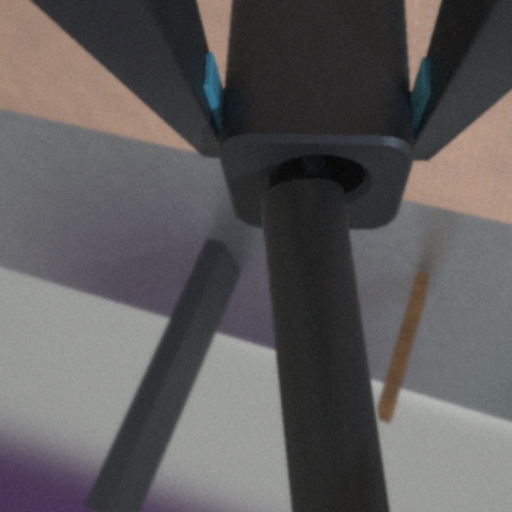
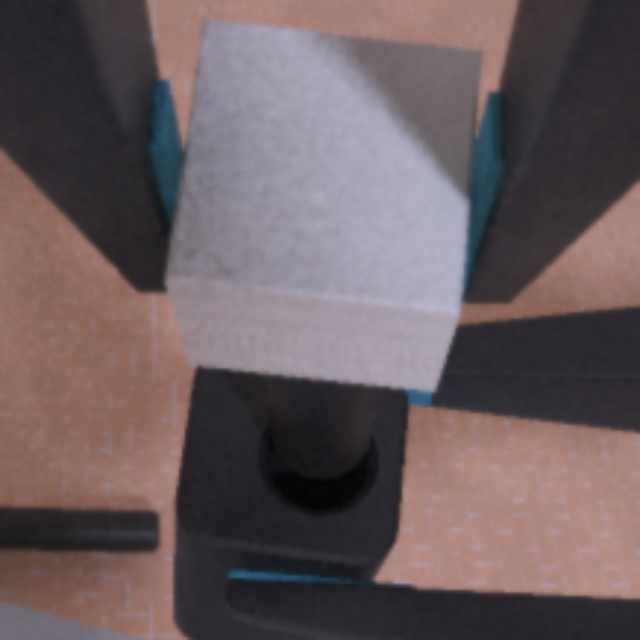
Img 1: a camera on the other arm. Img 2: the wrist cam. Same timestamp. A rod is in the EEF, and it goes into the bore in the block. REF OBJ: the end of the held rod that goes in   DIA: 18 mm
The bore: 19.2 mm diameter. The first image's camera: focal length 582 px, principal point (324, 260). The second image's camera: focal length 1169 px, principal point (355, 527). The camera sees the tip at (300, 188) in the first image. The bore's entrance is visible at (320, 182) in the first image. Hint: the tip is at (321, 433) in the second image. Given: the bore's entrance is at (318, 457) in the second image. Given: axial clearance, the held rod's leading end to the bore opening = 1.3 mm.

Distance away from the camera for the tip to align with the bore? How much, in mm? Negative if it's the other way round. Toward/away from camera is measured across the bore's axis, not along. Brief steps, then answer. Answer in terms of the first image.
The first image: tip at (300, 188), bore at (320, 182)
The second image: tip at (321, 433), bore at (318, 457)
Let g be the gap along the axis, d the offset away from the first image's camera, and s the offset to the right in the first image
s ≈ -4.3 mm
In the first image it looks 1.2 mm out along the axis: 0.87 g + 0.5 d + 0.01 s = 1.2
In the second image it looks -0.9 mm across the axis (right is positive): -0.98 d + 0.18 s = -0.9
Solving: g = 1.4 mm, d = 0.1 mm
Final answer: -0.1
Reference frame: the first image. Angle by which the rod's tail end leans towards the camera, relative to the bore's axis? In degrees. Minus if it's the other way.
-6
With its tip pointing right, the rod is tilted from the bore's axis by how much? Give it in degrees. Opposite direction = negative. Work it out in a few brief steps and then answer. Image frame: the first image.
Tip at (300, 188)
50 mm back along its center line: (330, 426)
If it were straight, that would be at (295, 427)
The difference has a component of 35.5 px right
At about 5.33 px/mm, that's 35.5 / 5.33 = 6.7 mm
Its tail end leans asin(6.7 / 50) = 8° that way, so its tip points left
Final answer: -8
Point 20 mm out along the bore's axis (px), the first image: (319, 268)
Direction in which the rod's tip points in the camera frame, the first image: [-0.12, -0.95, 0.28]
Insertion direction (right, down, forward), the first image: [0.01, -0.92, 0.38]
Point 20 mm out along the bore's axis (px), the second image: (333, 412)
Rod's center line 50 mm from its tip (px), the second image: (324, 332)
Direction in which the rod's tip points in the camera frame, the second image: [-0.04, 0.21, 0.98]
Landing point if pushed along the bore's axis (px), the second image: (320, 436)
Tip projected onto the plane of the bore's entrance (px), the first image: (301, 182)
